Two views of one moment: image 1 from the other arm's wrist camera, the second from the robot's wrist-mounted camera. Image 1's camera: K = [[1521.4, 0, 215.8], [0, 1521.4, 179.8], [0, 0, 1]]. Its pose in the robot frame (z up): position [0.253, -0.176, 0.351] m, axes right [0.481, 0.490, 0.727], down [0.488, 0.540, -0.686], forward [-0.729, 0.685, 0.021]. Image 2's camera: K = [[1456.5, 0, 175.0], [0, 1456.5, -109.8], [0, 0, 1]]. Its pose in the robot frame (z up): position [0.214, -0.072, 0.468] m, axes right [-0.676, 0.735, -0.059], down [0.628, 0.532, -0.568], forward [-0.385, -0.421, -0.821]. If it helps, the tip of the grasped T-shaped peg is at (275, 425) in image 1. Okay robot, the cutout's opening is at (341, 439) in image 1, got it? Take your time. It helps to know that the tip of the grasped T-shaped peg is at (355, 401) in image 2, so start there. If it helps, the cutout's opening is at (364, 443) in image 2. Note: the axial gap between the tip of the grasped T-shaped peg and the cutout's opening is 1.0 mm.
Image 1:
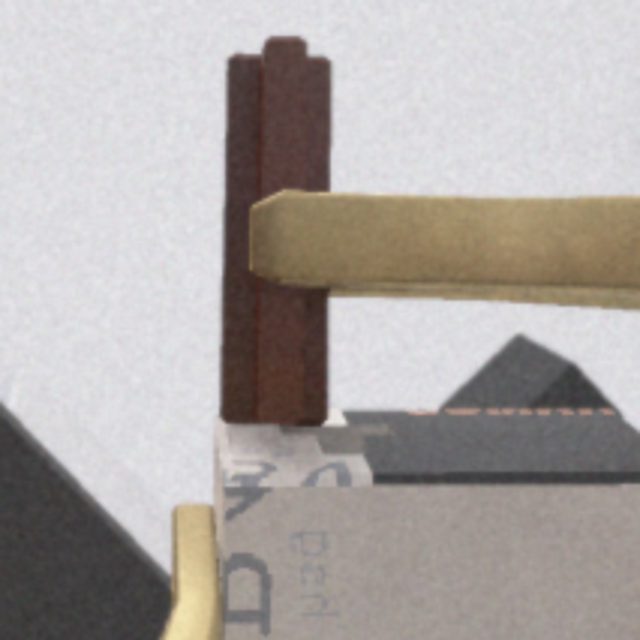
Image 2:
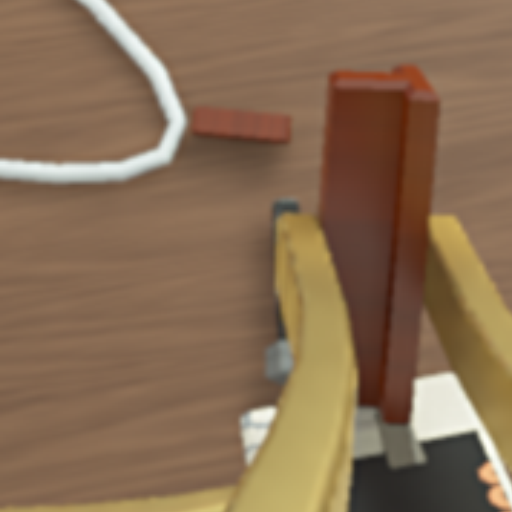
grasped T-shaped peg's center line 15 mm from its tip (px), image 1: (279, 218)
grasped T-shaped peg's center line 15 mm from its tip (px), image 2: (368, 230)
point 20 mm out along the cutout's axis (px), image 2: (320, 206)
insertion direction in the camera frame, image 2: [0.19, 0.97, 0.15]
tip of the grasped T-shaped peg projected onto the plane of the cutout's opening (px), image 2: (357, 413)
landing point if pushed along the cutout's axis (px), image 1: (275, 439)
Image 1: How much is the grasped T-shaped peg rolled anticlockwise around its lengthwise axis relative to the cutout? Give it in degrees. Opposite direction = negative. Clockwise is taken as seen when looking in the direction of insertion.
0
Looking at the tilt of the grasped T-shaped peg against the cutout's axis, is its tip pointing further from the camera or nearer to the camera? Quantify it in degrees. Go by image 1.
nearer, 14°
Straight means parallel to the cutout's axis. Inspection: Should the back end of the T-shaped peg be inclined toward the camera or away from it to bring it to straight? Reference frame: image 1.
The back end should be inclined 14° toward the camera.
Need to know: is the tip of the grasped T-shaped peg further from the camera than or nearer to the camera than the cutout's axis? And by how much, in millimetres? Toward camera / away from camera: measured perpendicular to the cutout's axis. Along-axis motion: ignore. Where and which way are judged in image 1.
0 mm
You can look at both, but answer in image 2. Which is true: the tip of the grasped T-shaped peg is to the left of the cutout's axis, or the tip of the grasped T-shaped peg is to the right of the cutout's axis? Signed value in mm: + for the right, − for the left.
0
